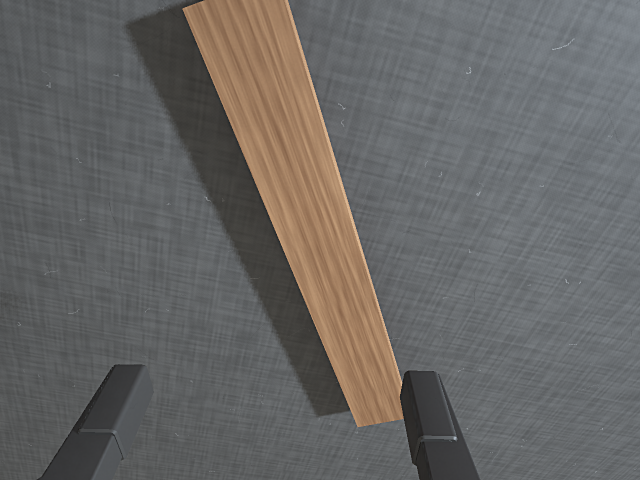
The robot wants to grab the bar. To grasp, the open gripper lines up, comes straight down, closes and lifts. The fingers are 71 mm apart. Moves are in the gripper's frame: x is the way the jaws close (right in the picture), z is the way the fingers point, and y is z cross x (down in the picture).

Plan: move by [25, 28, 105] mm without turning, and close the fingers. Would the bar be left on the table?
No.

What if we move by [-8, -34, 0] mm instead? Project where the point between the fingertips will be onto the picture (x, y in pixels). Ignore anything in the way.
[240, 284]

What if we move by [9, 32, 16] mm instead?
[307, 406]
